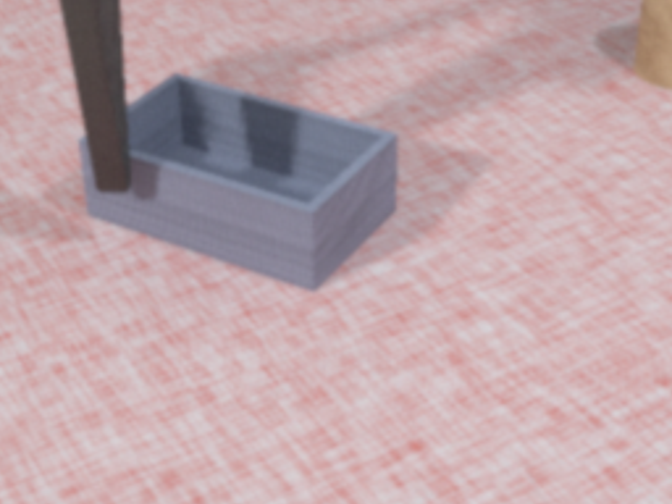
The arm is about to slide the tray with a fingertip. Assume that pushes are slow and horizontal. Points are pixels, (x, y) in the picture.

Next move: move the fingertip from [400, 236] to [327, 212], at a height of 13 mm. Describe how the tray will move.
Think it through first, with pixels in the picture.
In the picture, it goes mostly left.
The center of mass is at [240, 184].
The push's line passes through the center of mass.
Pushing left, through the center of mass, slides it with almost no turn.
Answer: It slides along with almost no turn.
